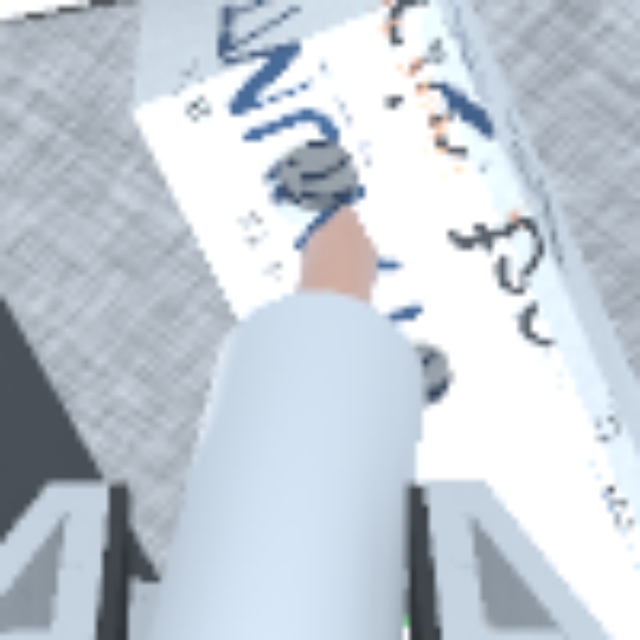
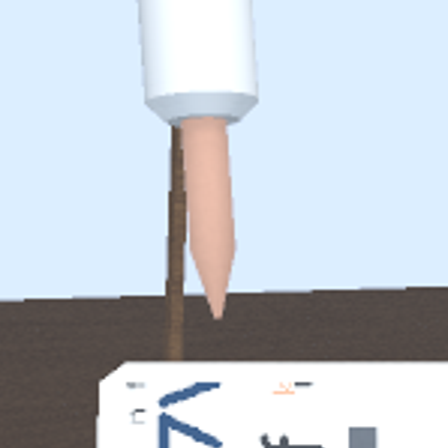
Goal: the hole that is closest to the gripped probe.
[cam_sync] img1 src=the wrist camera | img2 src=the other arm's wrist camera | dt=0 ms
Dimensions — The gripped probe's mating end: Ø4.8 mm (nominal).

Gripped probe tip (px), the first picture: (348, 208)
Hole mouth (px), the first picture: (318, 182)
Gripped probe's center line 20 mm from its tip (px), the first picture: (323, 360)
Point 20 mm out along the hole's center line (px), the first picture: (326, 335)
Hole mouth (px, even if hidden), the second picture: (213, 365)
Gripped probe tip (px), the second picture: (217, 317)
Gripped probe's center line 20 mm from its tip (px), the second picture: (204, 129)
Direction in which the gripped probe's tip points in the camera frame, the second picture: [0.07, 1.00, 0.02]
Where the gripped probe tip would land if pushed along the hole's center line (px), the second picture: (217, 366)
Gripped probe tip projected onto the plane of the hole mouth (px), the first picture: (346, 173)
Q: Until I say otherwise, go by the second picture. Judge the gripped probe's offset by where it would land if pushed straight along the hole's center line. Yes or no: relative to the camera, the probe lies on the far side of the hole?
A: Yes
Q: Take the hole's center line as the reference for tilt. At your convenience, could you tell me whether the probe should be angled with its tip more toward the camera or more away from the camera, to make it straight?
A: Toward
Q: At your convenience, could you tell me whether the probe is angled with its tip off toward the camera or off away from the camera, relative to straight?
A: Away
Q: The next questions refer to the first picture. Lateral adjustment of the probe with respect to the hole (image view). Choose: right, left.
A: Left
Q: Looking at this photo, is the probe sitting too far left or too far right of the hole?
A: It's sitting too far right.
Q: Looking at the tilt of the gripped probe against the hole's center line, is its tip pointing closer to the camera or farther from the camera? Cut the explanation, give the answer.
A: Farther
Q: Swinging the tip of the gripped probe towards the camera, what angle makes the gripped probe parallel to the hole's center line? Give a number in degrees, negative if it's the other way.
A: 2
